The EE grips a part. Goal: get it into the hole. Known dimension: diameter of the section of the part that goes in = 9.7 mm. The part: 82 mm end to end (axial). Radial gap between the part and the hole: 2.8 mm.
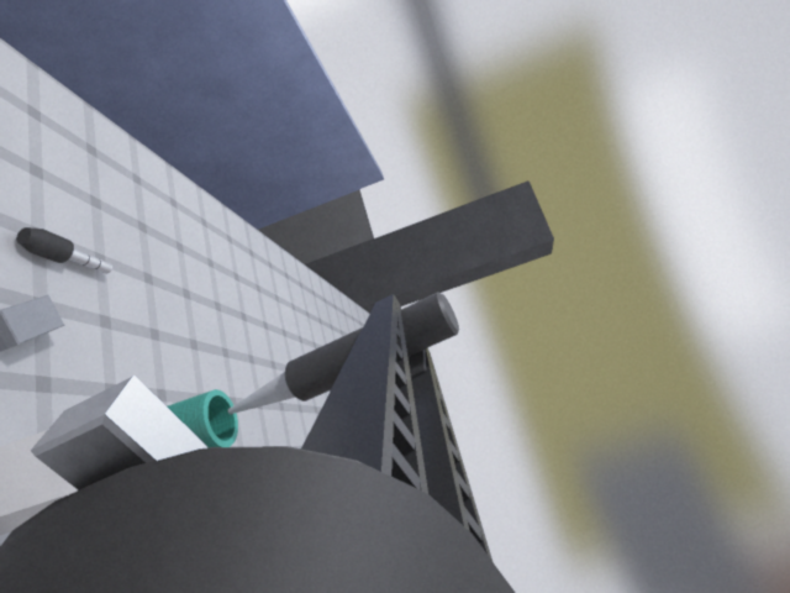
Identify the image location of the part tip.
(230, 411)
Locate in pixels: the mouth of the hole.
(221, 417)
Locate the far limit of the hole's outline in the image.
(233, 413)
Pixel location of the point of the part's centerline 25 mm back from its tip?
(292, 383)
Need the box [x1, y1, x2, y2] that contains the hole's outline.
[207, 395, 235, 441]
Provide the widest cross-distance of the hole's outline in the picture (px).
46
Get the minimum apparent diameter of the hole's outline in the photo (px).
26
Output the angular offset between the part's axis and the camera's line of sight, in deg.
54
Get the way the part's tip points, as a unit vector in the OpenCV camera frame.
[-0.88, 0.42, 0.23]
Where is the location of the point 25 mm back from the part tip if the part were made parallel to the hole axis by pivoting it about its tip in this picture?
(298, 388)
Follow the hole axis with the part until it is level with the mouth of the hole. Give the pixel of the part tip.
(223, 413)
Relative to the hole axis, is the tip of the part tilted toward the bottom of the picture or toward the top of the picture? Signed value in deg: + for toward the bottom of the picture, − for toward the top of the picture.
5
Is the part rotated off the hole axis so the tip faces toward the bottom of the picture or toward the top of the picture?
Down
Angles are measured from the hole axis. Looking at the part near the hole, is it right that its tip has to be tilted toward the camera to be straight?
Yes
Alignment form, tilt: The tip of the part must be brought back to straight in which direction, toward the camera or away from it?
The tip must be brought back 6° toward the camera.
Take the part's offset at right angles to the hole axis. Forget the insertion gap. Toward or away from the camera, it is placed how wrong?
Too far away from the camera
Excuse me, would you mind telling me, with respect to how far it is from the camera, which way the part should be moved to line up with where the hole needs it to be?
Nearer the camera
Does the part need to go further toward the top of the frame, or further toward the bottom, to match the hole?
Further toward the bottom
